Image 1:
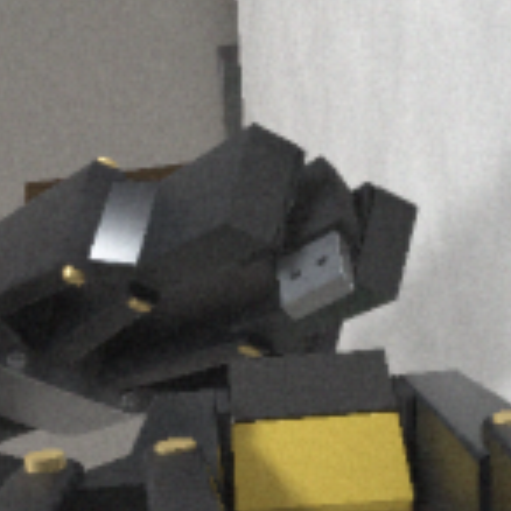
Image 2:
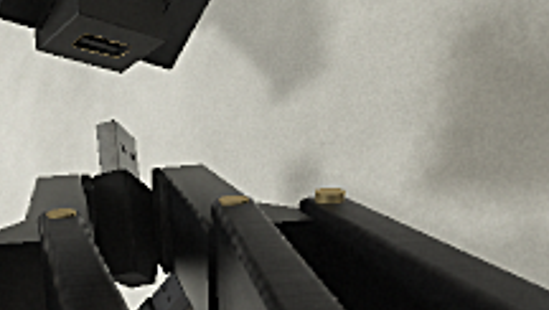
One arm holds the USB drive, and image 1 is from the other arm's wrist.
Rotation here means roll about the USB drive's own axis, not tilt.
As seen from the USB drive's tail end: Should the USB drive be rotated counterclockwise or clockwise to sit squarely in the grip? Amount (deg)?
26° clockwise
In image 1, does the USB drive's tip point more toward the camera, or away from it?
Toward
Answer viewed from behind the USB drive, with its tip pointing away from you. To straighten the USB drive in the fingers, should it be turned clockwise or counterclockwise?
Clockwise
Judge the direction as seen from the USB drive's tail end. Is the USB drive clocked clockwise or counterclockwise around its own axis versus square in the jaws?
Counterclockwise
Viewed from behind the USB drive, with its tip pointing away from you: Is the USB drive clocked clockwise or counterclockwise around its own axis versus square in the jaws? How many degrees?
26° counterclockwise
